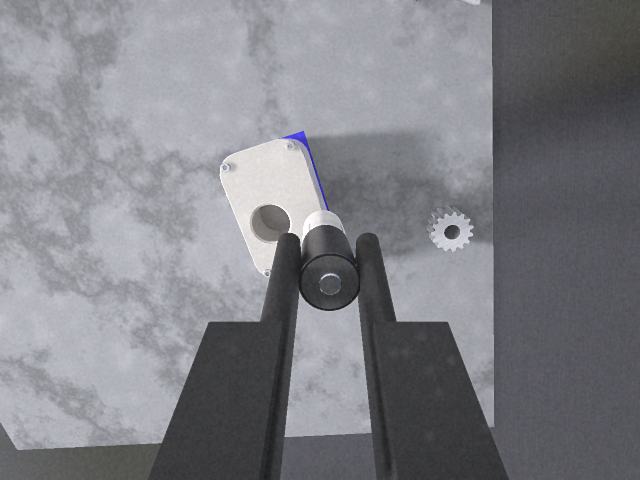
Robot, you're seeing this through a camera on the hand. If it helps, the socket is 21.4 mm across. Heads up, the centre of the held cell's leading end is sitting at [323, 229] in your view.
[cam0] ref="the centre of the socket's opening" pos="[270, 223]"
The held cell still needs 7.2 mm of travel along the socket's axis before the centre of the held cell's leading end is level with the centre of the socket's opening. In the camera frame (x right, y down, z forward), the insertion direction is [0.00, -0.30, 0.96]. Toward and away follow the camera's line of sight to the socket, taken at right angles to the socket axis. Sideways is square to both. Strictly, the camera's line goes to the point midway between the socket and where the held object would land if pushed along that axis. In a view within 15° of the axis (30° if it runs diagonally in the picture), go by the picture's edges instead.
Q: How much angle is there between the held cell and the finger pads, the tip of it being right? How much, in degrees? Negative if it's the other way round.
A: -3
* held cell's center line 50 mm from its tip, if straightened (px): [321, 263]
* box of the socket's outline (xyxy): [251, 205, 289, 242]
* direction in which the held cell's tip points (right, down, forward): [-0.05, -0.28, 0.96]
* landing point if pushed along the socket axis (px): [323, 225]
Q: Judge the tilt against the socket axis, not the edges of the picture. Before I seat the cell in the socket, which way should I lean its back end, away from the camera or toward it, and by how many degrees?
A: Away from the camera, by 2 degrees.
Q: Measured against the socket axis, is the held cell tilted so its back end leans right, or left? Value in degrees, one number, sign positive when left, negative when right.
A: -2
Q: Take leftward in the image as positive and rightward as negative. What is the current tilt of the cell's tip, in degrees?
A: 2°
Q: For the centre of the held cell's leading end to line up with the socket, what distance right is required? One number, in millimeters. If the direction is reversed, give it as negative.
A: -27.7
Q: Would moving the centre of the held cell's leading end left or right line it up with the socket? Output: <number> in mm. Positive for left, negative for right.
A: 27.7
